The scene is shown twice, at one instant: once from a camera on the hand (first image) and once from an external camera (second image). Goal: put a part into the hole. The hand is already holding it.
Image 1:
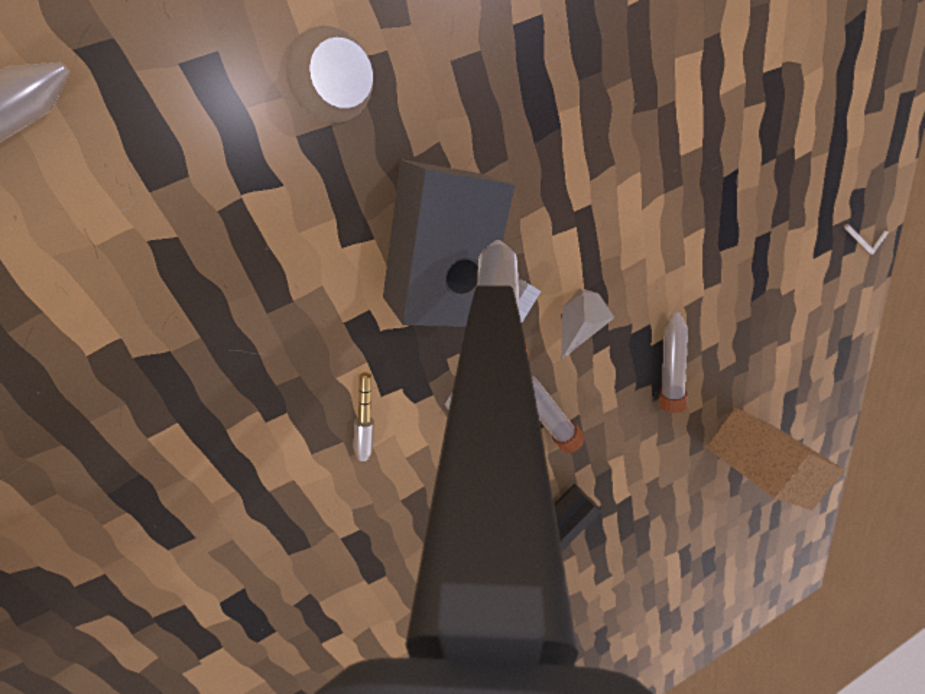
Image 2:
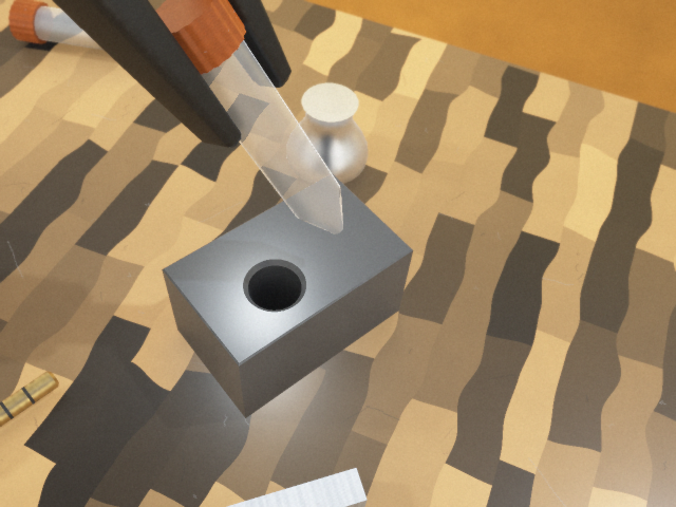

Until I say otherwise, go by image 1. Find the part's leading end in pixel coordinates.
(497, 243)
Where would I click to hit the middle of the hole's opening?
(464, 277)
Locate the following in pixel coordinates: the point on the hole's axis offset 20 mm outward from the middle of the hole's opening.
(482, 292)
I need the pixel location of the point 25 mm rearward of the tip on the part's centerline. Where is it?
(497, 277)
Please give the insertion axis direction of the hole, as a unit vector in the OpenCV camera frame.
[-0.38, -0.42, 0.83]
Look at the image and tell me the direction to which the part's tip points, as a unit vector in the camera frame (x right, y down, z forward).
[0.05, -0.66, 0.75]
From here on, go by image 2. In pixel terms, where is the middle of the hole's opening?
(274, 284)
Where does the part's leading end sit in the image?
(337, 229)
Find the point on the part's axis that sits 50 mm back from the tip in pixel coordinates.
(250, 106)
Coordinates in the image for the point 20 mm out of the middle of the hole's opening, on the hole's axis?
(273, 245)
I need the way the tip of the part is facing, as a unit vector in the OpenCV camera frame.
[0.43, 0.59, 0.68]
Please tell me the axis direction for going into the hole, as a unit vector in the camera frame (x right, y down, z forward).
[-0.05, 0.59, 0.81]
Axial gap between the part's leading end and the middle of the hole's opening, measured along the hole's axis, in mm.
16.5 mm
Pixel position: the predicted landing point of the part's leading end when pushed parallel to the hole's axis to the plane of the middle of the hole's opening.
(334, 261)
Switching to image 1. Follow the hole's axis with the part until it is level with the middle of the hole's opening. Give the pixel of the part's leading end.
(481, 234)
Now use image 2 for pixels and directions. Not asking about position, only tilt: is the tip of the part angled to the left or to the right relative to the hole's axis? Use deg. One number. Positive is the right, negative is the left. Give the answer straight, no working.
29
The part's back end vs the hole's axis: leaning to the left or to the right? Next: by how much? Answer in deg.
left, 29 deg
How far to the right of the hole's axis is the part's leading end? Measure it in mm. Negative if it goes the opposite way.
18.4
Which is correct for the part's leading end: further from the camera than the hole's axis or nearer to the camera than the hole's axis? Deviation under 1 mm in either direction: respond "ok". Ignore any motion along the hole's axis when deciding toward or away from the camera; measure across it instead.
further
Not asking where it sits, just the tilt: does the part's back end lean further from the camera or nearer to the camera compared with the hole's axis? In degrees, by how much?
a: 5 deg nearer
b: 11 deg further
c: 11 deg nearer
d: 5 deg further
d
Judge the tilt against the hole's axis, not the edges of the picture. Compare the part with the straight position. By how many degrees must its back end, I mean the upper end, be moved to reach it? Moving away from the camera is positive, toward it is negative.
-5°
